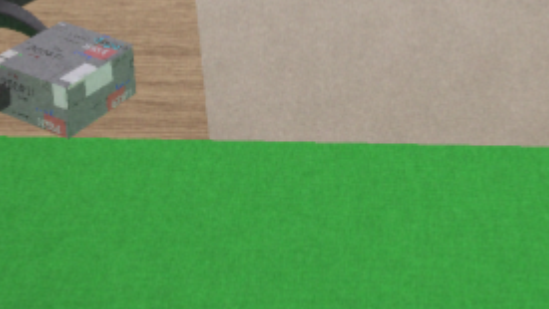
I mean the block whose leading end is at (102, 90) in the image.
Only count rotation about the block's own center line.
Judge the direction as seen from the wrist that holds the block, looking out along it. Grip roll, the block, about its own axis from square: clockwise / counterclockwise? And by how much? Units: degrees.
1 deg clockwise
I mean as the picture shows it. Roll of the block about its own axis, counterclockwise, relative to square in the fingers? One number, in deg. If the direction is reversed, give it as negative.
1
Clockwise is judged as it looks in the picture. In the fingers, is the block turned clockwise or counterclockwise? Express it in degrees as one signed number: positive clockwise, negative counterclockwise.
-1
